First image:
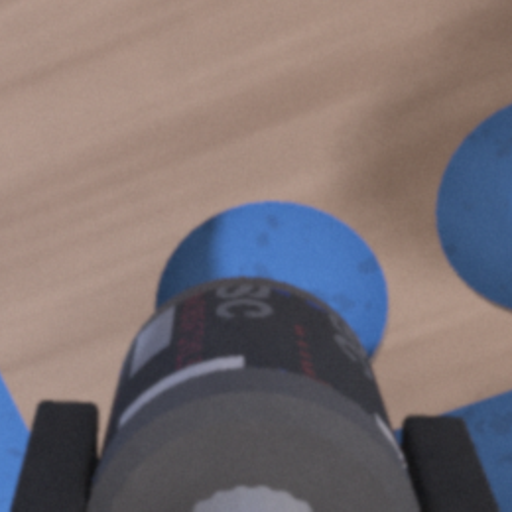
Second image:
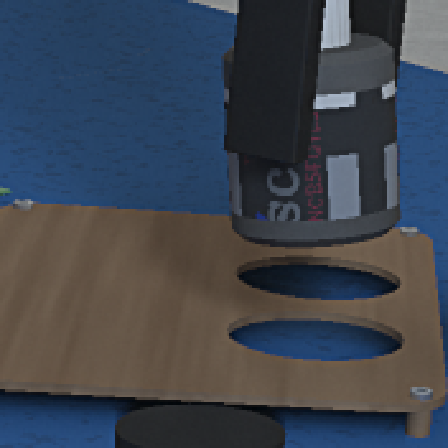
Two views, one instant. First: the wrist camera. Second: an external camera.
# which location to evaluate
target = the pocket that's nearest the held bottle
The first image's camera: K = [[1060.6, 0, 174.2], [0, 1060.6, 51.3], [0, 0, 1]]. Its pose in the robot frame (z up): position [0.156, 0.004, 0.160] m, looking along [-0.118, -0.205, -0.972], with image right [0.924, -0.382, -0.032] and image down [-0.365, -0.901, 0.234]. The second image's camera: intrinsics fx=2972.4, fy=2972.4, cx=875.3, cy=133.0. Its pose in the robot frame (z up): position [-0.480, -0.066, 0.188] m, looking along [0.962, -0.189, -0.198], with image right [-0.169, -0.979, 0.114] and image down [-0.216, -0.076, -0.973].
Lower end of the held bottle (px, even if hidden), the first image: [245, 395]
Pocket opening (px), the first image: [271, 311]
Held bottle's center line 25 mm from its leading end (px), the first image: [250, 492]
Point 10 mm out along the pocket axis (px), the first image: [275, 343]
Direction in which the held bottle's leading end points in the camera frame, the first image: [0.05, -0.11, 0.99]
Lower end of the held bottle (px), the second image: [316, 231]
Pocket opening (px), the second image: [316, 335]
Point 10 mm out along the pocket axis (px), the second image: [319, 289]
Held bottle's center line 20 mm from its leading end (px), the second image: [312, 136]
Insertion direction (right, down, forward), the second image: [-0.11, 0.97, 0.20]
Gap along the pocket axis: 23.8 mm
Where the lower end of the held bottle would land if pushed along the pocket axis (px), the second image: [308, 340]
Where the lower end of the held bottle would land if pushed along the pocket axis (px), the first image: [240, 312]
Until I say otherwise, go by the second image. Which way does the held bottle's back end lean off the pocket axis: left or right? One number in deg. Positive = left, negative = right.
7.0
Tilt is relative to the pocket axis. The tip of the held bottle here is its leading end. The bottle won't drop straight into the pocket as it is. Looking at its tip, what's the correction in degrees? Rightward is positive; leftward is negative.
-7.0°
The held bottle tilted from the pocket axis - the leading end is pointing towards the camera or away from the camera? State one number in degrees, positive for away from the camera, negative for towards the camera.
-1.8
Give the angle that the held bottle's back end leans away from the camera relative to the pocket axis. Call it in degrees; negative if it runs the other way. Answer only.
1.8
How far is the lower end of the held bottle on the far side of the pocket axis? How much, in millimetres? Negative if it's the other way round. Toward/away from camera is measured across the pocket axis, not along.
-4.6
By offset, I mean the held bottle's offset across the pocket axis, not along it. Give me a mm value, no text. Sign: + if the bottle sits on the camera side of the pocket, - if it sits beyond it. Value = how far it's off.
4.6
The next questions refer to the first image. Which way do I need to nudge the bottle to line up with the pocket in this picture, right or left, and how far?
Right, 4.9 mm
